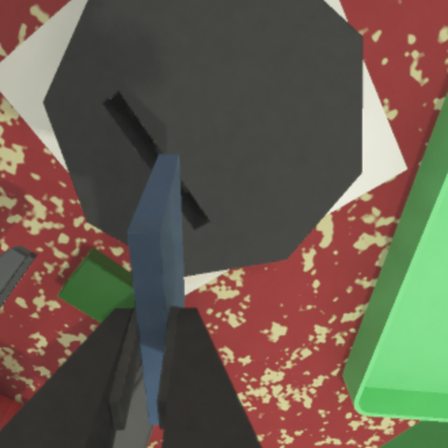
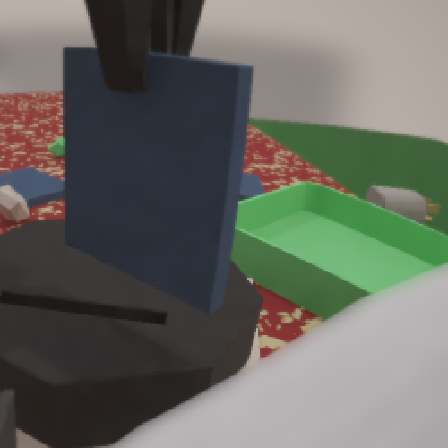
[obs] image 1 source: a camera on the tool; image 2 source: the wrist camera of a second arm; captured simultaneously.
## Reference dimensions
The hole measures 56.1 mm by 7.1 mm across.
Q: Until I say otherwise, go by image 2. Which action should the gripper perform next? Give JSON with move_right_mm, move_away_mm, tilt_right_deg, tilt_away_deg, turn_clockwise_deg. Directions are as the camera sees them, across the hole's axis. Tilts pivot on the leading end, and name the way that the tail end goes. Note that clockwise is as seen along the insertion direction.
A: {"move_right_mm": -17.1, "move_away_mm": 8.8, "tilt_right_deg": 0, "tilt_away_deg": 0, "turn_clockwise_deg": -33}

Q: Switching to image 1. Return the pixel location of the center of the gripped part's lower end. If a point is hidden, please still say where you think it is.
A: [173, 233]

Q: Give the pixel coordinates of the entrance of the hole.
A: [159, 166]

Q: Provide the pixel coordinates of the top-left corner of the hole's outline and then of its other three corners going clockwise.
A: [102, 104], [118, 91], [209, 221], [194, 230]

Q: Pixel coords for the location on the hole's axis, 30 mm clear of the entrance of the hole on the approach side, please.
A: [150, 193]

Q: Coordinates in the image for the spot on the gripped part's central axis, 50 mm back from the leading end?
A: [158, 314]

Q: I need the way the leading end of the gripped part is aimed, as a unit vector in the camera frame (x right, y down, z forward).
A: [-0.02, -0.52, 0.85]

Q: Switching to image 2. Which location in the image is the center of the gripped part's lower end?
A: [136, 271]

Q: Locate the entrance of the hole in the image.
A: [79, 306]

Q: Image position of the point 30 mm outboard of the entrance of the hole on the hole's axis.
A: [79, 221]

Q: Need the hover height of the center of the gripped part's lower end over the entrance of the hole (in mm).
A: 18.5 mm

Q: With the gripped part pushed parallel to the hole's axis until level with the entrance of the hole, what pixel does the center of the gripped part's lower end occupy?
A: [133, 323]

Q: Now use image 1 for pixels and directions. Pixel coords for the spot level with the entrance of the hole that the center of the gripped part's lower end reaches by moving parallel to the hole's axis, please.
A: [176, 213]

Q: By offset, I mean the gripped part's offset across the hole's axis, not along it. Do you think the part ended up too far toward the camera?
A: No

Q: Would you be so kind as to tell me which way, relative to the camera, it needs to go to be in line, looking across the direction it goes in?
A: Toward the camera
